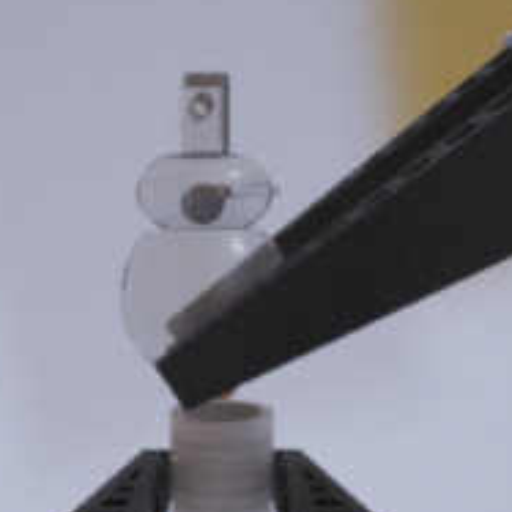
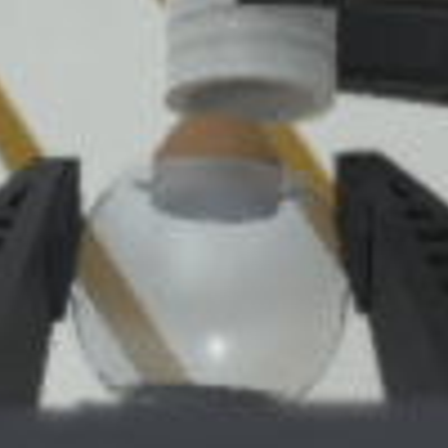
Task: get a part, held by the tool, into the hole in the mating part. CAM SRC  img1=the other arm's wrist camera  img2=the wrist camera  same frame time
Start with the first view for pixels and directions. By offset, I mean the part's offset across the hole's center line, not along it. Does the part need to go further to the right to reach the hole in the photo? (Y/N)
Y

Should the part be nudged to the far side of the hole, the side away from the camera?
No

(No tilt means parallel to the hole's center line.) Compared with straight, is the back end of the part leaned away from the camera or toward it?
Away from the camera

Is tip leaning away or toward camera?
toward

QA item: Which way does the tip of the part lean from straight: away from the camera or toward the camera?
The tip leans 2.7° toward the camera.
